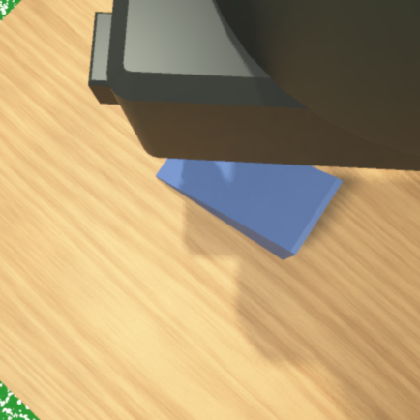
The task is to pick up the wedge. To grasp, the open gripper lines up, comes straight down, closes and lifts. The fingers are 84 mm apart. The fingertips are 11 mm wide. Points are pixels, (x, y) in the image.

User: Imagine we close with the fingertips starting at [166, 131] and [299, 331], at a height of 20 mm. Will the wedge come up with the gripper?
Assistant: No
